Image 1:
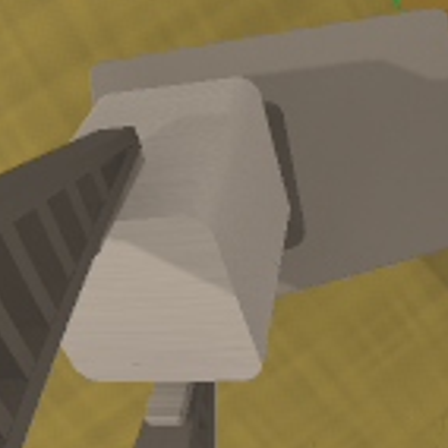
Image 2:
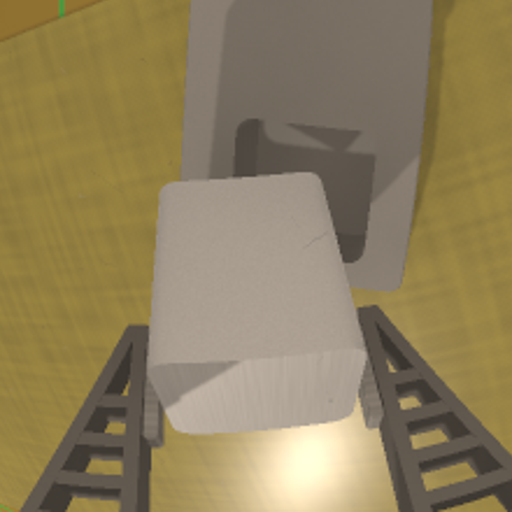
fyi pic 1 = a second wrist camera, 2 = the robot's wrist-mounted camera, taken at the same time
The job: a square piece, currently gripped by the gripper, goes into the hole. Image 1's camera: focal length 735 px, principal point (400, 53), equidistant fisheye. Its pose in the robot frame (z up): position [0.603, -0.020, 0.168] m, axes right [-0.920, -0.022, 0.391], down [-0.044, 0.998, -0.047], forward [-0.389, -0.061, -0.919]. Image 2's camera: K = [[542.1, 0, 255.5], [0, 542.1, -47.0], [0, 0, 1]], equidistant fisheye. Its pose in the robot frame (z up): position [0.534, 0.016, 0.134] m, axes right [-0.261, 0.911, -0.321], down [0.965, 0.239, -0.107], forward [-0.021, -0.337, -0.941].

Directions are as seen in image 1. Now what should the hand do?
Swing the square piece's back end 19° right and 28° toward the top of the picture, pivoting on its leading end. Twist it 3° clockwise, as seen from its back end. Shift the square piece 0.71 cm right and 0.67 cm toward the bottom of the picture. Then slide it straight in.
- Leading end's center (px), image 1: (193, 161)
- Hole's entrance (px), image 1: (220, 188)
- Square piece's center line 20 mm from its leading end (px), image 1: (165, 228)
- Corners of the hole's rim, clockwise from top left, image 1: (129, 125), (280, 97), (308, 244), (162, 278)
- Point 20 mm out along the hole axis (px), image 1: (238, 202)
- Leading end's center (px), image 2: (244, 230)
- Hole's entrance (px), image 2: (299, 192)
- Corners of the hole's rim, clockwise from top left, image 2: (237, 116), (378, 132), (362, 265), (229, 242)
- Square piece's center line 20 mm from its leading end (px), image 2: (251, 309)
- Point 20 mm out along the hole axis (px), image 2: (273, 224)
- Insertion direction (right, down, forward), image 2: [0.32, 0.11, 0.94]
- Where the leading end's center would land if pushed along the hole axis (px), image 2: (263, 210)
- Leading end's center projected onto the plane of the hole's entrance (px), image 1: (185, 155)
